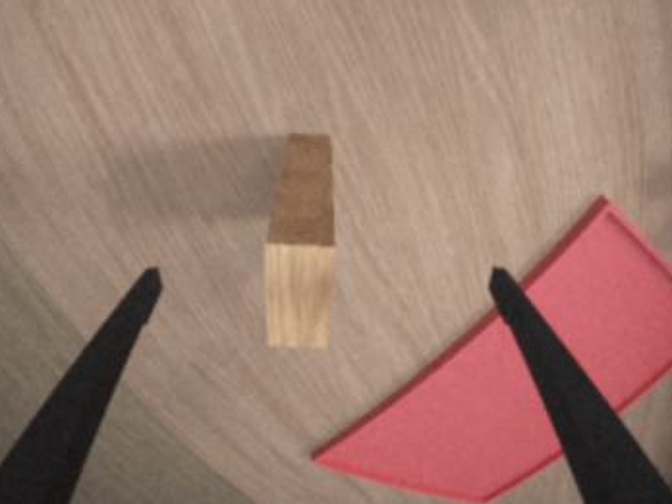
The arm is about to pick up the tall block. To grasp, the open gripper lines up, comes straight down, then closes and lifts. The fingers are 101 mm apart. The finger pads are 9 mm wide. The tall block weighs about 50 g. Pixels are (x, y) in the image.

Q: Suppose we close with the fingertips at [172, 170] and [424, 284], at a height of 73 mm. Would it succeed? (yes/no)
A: yes
